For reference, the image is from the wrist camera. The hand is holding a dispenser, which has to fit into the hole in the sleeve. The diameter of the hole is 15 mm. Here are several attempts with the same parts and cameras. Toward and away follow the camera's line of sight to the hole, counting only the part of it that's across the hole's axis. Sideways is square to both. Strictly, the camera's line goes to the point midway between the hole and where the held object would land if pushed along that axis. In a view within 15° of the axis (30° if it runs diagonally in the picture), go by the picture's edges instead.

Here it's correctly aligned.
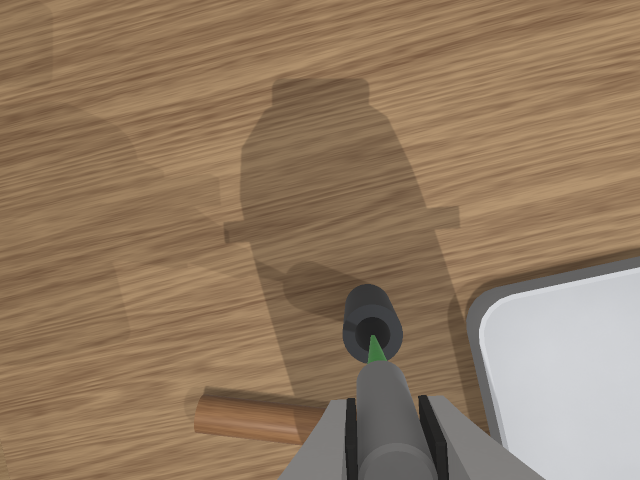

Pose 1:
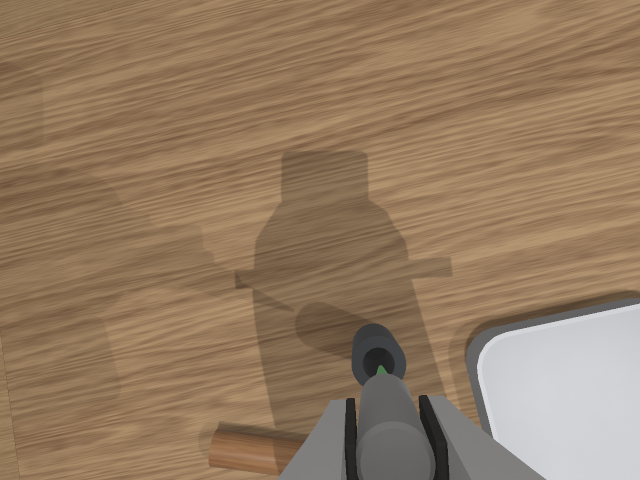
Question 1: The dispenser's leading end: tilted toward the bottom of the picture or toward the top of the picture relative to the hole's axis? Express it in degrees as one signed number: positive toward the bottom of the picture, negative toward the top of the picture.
1

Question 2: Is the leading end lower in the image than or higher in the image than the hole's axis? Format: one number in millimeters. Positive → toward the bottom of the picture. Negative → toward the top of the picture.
-3

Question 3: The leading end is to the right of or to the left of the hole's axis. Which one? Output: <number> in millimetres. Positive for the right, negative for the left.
0

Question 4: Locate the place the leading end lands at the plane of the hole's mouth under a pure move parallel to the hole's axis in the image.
(378, 357)

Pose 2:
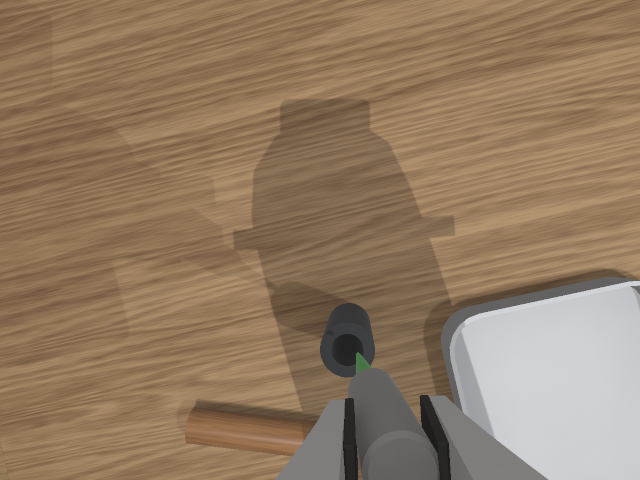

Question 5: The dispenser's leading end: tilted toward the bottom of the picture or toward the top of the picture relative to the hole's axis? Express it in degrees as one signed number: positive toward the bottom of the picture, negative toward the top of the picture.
3

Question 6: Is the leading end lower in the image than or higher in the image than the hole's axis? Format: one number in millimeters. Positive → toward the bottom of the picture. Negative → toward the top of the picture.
-3

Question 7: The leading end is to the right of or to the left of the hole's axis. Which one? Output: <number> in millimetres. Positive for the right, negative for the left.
5

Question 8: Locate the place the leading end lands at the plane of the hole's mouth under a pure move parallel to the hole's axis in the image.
(357, 342)

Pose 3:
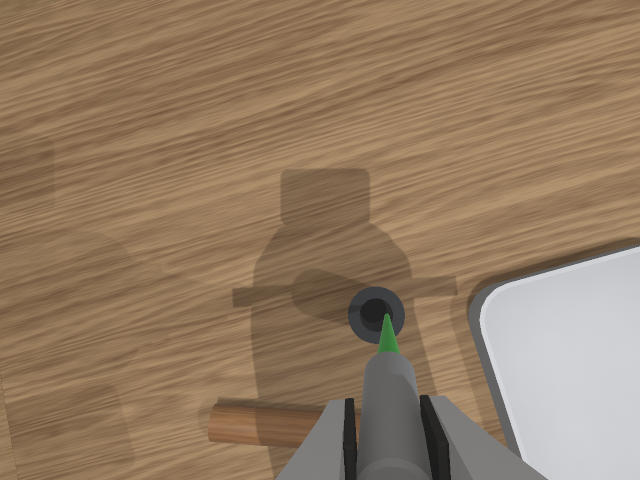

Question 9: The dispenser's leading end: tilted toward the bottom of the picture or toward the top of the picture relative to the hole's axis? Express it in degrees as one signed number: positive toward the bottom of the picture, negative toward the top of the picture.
-15

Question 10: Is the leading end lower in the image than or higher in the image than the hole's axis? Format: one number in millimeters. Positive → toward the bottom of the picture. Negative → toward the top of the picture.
-1

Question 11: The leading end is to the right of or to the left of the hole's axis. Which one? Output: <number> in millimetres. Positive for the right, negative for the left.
4

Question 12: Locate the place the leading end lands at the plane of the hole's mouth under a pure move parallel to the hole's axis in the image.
(384, 313)

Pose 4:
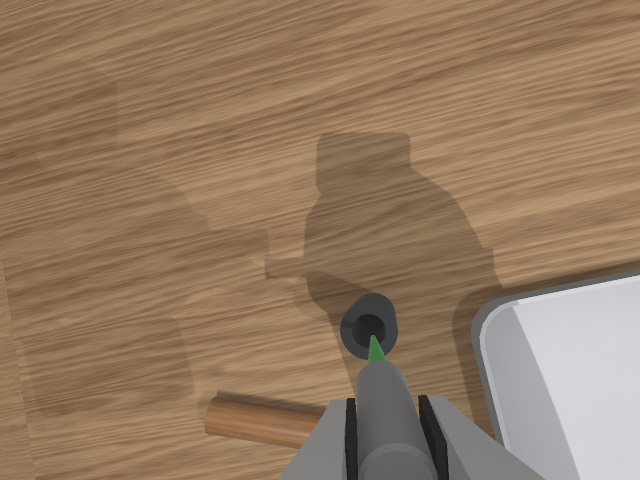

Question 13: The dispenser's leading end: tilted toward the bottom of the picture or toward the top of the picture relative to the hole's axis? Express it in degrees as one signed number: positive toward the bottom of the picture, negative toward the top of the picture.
-5

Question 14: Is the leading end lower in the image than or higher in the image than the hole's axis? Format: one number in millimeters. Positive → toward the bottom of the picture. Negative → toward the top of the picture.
1

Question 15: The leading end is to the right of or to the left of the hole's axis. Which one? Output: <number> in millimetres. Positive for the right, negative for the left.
2

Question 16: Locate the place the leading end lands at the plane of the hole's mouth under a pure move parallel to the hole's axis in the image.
(374, 332)

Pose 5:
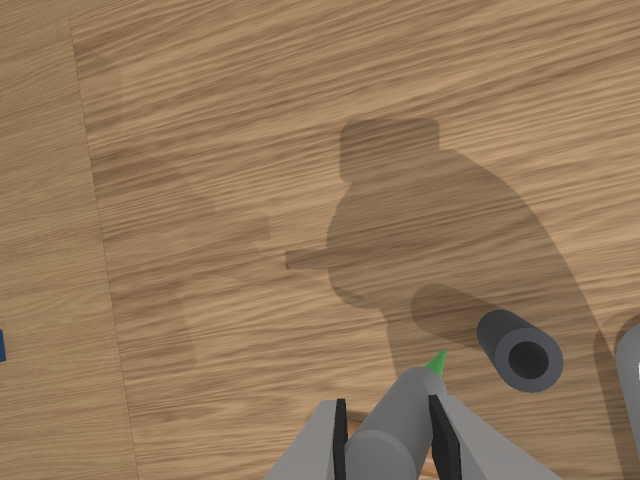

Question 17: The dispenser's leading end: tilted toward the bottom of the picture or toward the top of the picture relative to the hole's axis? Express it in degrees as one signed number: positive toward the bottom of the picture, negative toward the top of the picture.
-1

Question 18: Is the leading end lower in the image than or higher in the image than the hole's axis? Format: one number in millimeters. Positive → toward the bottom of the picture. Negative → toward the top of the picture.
-3

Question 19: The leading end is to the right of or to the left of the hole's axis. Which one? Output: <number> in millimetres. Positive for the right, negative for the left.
-33

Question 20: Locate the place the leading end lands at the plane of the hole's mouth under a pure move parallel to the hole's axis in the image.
(443, 348)

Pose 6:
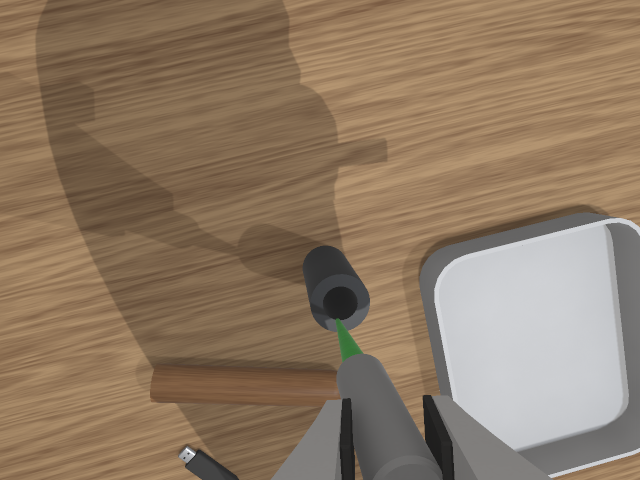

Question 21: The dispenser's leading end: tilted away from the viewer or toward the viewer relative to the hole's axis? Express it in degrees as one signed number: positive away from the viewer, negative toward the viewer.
3

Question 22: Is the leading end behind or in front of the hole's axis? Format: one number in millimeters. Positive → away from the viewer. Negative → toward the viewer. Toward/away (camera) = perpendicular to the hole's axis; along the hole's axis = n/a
5

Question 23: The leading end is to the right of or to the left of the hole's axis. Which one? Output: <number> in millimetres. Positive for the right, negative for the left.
-4

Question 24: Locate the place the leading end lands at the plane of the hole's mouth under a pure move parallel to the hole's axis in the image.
(336, 316)

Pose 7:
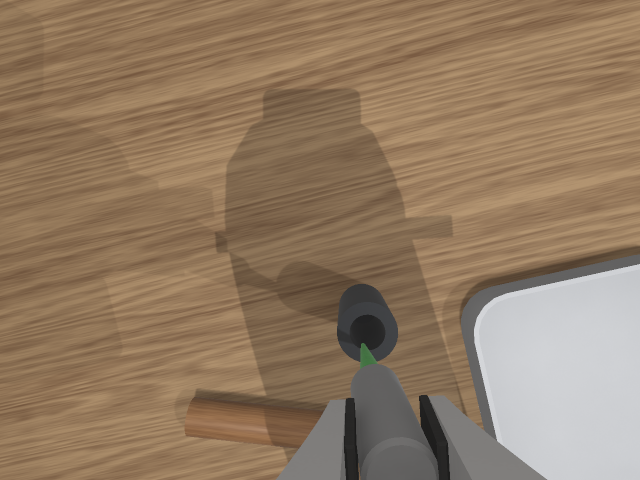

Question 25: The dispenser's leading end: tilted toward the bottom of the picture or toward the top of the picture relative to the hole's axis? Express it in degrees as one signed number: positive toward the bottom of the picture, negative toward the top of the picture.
1

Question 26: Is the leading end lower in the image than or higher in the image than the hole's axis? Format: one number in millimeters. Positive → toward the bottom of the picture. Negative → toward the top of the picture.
5

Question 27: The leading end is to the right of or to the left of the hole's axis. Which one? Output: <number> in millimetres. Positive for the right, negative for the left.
-2

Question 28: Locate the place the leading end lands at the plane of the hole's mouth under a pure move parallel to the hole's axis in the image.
(362, 344)
